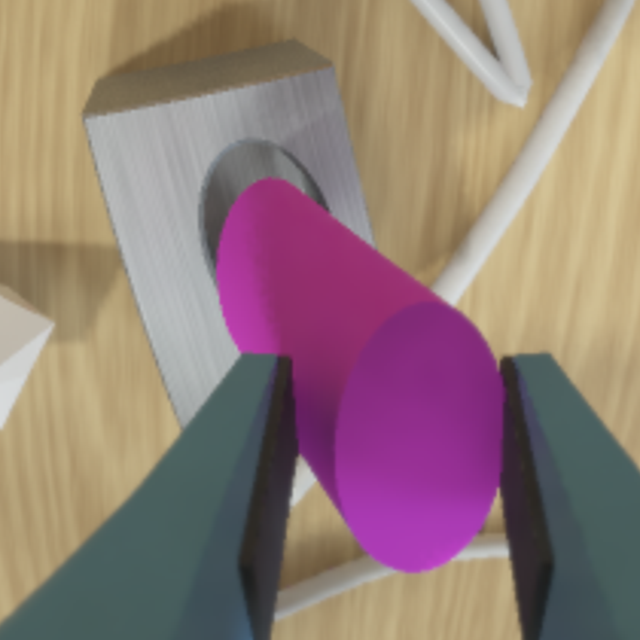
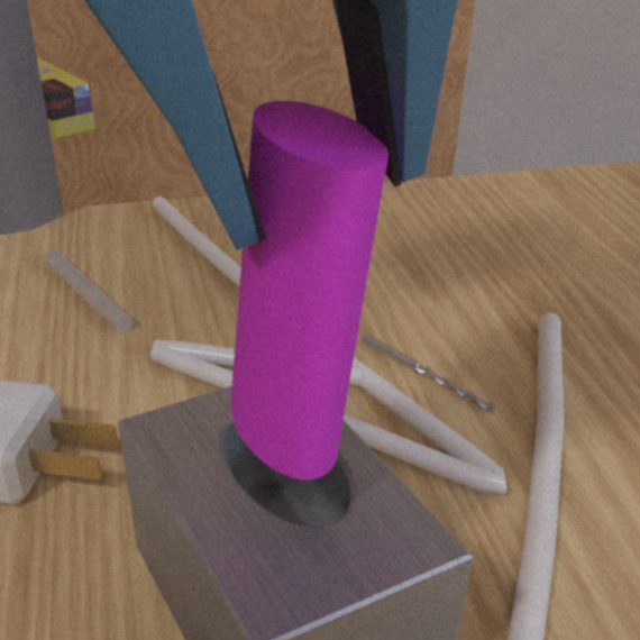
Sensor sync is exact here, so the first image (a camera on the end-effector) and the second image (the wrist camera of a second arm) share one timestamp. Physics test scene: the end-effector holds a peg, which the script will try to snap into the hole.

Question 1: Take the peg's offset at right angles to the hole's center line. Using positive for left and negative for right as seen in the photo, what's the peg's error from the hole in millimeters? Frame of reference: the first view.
+1.5 mm

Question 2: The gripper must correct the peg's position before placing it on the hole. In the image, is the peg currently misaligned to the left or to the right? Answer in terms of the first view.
To the left

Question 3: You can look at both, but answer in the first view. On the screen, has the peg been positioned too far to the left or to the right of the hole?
It has been positioned too far to the left.

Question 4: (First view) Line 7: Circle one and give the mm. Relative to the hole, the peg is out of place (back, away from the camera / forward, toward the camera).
Back, away from the camera, 1.3 mm

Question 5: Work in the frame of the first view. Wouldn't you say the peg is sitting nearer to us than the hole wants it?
No

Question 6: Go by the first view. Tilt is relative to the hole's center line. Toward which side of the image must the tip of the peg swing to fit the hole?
Right

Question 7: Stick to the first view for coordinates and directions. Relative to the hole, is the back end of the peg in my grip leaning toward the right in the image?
Yes

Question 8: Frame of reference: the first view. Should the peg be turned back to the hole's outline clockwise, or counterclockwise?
counterclockwise

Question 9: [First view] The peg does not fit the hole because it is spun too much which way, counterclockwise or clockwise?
clockwise

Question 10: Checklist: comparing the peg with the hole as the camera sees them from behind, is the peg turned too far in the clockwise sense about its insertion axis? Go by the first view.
Yes
